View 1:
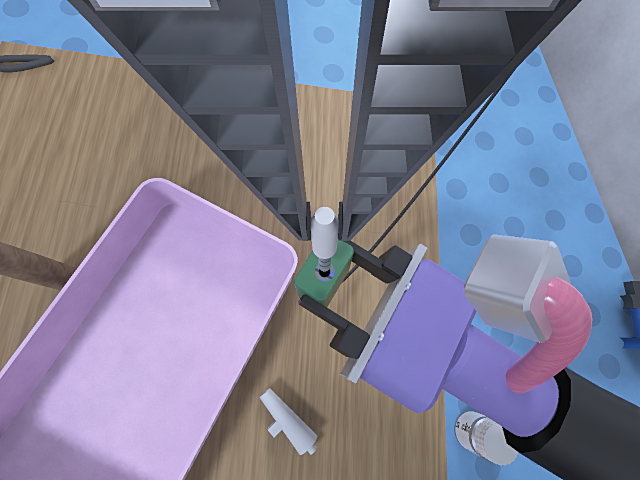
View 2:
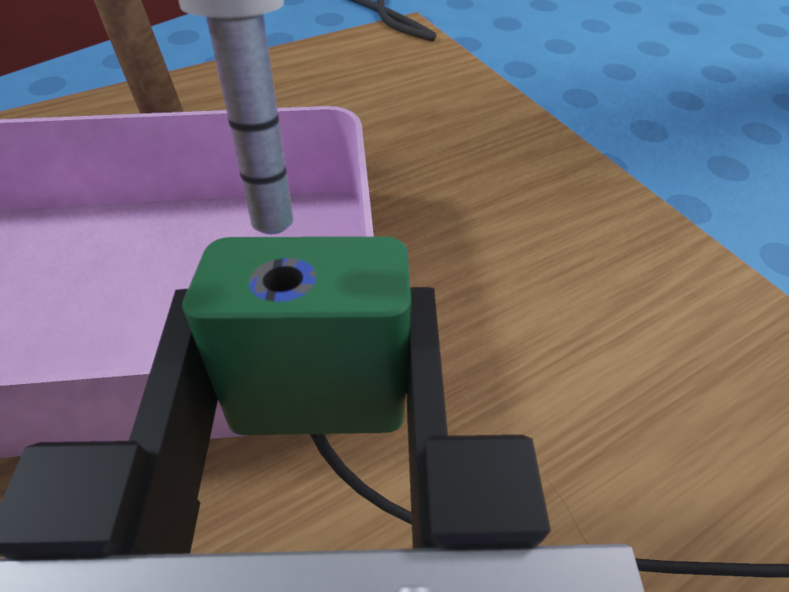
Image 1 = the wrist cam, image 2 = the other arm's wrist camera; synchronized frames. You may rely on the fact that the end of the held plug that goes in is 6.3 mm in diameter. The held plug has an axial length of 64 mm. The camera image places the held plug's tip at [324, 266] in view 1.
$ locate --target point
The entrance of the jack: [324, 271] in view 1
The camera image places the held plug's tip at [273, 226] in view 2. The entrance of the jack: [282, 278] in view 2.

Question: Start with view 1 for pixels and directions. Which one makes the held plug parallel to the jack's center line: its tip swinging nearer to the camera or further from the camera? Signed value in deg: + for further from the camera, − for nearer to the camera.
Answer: 0
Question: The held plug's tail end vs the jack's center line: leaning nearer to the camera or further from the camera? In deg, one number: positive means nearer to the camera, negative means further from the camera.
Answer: 0
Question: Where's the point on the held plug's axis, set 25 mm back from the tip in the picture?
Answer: [324, 250]
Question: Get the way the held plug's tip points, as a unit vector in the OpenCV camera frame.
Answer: [0.00, 0.34, 0.94]
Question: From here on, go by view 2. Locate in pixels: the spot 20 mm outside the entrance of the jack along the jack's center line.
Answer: [263, 171]
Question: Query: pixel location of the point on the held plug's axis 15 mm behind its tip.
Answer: [256, 132]
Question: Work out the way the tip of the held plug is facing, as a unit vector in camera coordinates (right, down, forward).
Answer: [-0.02, 0.73, 0.68]
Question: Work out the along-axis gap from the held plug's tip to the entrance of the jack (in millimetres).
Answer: 10.7 mm
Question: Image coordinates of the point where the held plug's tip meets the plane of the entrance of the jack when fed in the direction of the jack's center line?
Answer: [282, 278]
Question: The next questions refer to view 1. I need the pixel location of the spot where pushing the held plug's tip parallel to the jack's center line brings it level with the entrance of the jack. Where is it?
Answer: [324, 271]
